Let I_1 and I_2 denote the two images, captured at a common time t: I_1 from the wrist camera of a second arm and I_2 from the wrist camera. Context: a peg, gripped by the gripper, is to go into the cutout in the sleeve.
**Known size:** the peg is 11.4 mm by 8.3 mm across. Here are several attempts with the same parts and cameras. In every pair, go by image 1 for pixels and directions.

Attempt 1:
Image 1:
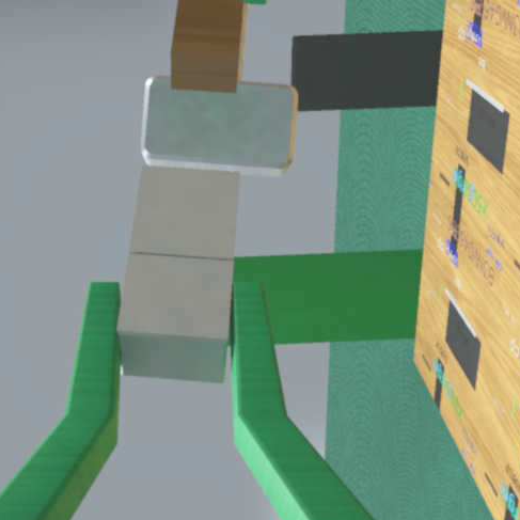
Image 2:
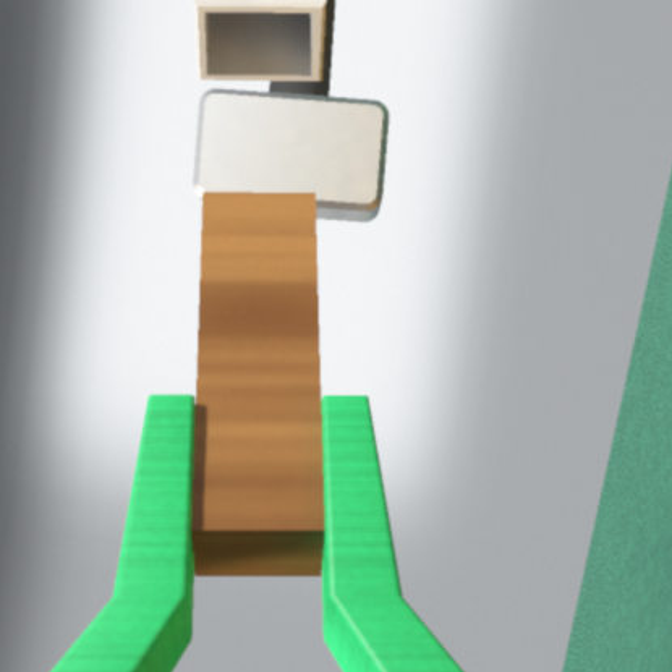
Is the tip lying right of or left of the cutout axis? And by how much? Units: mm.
0 mm
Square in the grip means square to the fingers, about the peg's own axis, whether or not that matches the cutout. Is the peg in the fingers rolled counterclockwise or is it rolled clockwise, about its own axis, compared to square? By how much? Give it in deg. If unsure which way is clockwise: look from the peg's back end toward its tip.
0 degrees
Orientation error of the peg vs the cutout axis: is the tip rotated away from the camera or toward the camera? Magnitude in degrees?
0 degrees
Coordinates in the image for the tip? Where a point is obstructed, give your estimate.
x=204, y=72

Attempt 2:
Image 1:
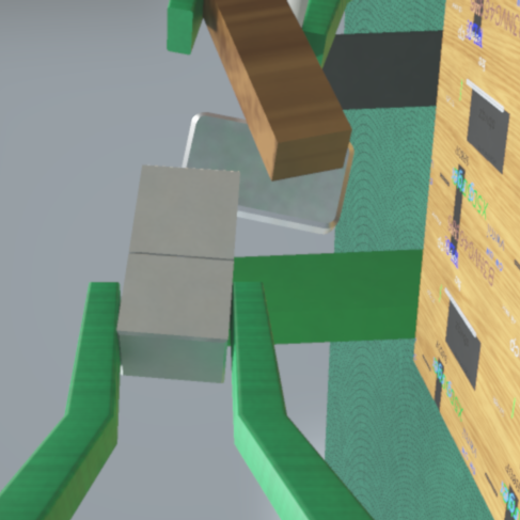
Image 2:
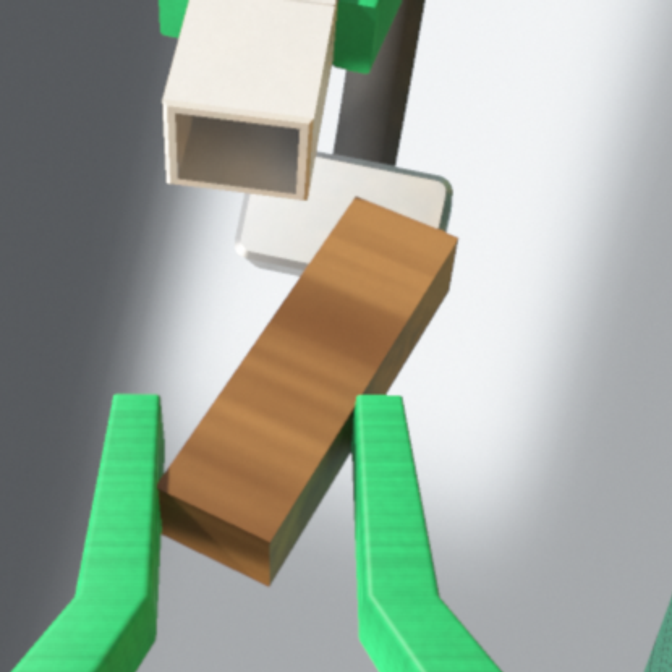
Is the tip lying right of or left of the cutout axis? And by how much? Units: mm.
Right, 18 mm
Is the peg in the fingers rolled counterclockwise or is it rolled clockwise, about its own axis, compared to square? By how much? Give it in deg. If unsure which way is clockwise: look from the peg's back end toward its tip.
0 degrees
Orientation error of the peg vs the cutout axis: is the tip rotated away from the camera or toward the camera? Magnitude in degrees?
Away, 1 degree
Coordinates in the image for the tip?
x=311, y=155

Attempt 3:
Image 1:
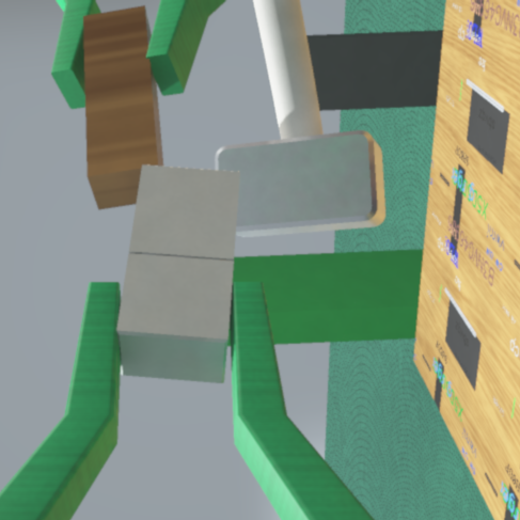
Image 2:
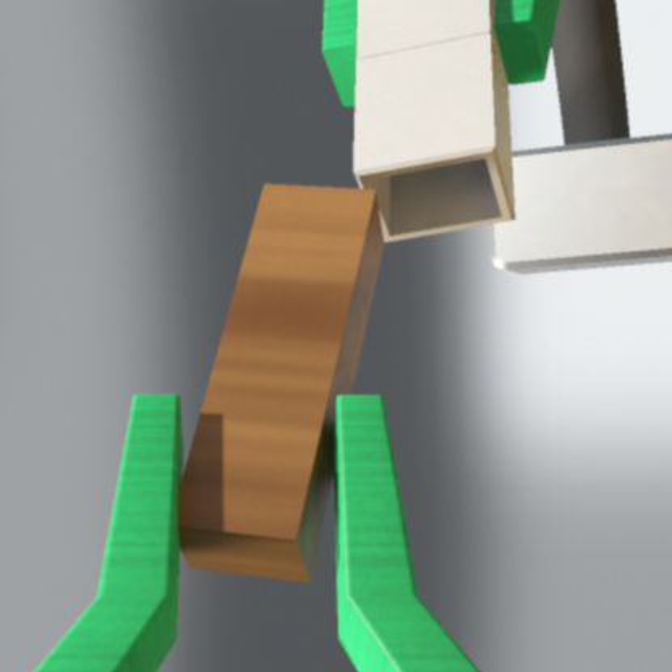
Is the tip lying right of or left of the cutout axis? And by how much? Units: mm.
Left, 10 mm
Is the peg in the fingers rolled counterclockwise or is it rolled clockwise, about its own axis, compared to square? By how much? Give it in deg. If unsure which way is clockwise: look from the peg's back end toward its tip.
Counterclockwise, 10 degrees
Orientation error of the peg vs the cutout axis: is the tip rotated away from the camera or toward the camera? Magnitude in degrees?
Toward, 1 degree
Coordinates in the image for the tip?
x=127, y=188

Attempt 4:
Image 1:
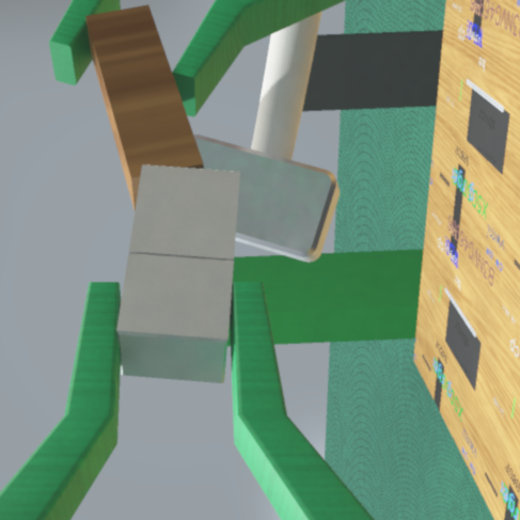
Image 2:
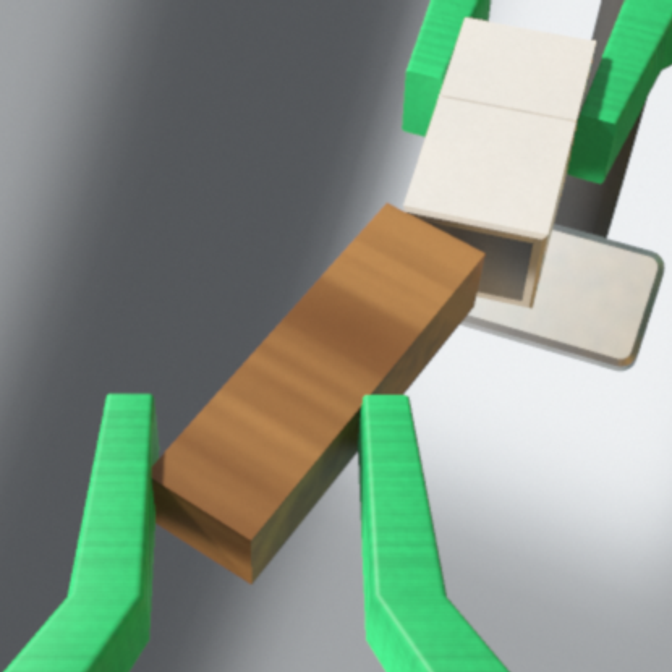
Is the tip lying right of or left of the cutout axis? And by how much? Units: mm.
Left, 3 mm
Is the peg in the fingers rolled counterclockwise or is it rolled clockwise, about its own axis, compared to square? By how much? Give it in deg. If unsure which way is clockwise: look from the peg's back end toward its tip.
0 degrees
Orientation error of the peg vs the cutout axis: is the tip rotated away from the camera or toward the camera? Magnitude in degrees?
Toward, 2 degrees
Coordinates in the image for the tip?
x=168, y=188

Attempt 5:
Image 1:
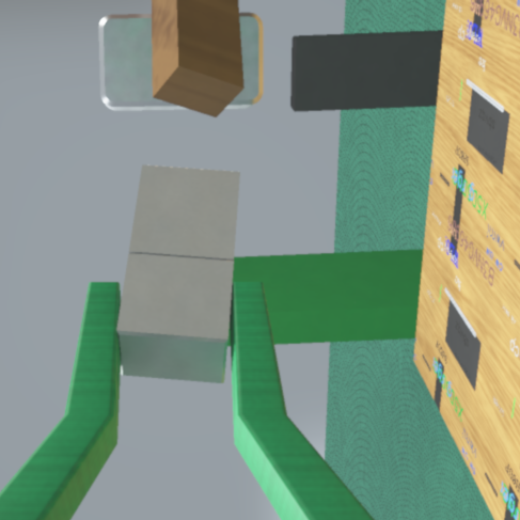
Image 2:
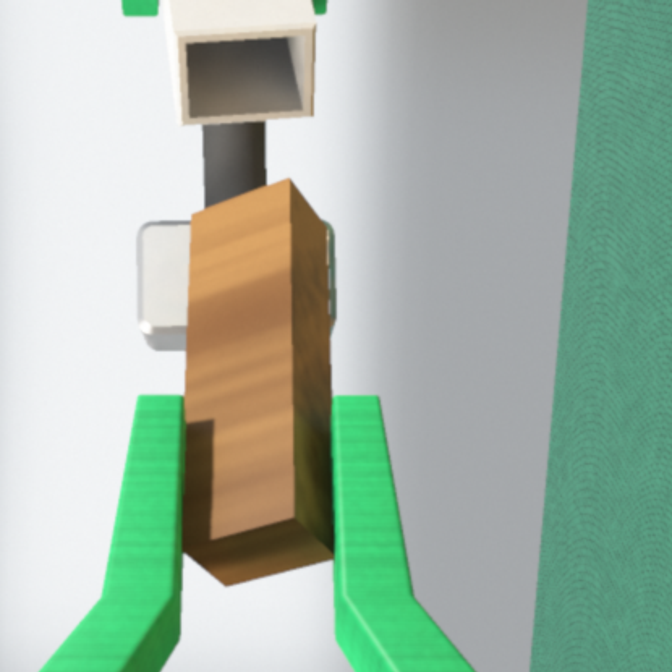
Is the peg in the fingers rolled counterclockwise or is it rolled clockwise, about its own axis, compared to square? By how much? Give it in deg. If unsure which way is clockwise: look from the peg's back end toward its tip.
Counterclockwise, 29 degrees
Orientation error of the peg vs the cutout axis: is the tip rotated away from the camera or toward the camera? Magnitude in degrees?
Away, 8 degrees
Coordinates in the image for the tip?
x=198, y=92

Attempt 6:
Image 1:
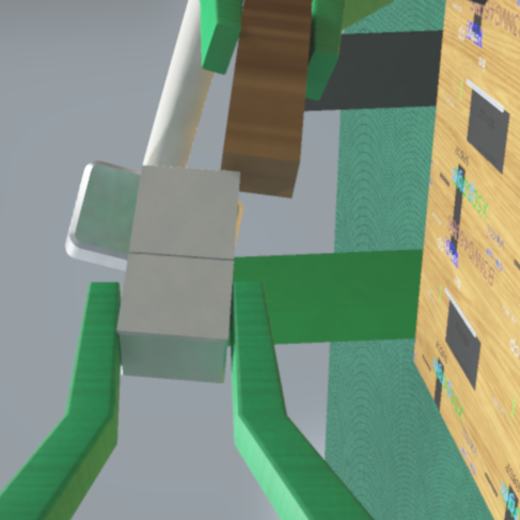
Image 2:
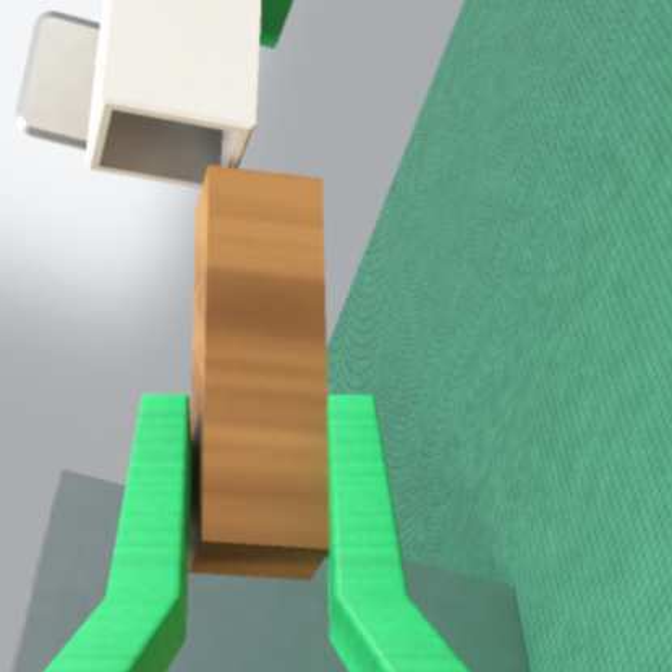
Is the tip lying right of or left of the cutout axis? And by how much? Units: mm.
Right, 10 mm
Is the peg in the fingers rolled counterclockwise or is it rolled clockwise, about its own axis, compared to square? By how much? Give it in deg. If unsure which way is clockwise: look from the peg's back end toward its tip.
Clockwise, 11 degrees
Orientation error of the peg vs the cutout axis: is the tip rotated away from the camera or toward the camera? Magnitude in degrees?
0 degrees
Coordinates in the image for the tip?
x=258, y=175
